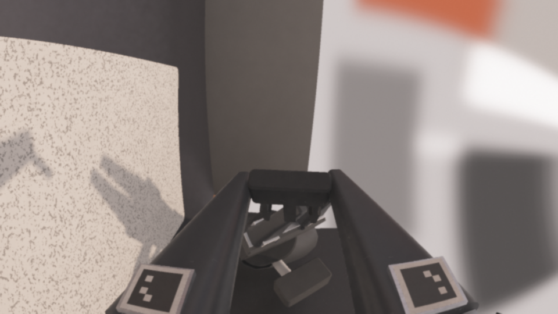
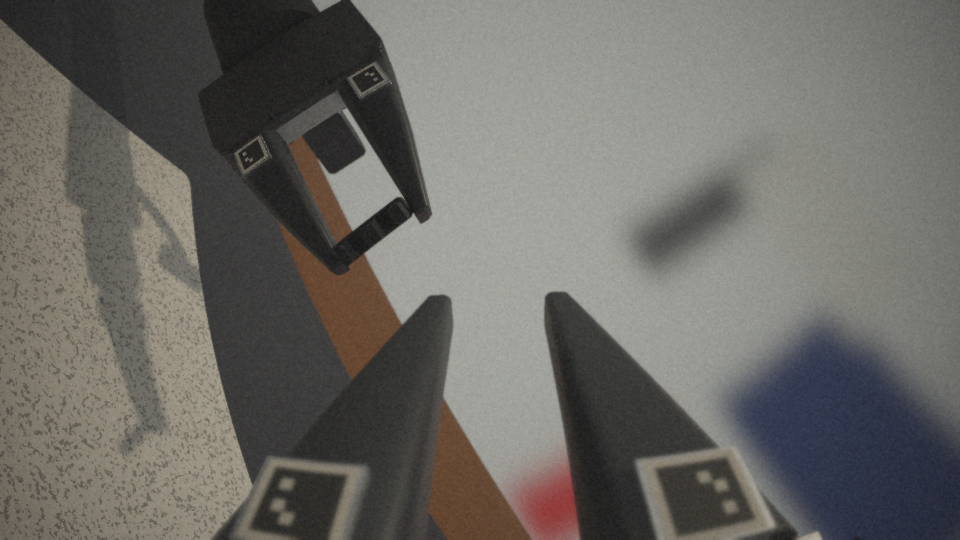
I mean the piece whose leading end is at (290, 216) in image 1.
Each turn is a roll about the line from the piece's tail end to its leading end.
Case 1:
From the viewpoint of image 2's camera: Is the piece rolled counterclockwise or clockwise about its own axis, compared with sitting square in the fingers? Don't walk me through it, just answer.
Counterclockwise
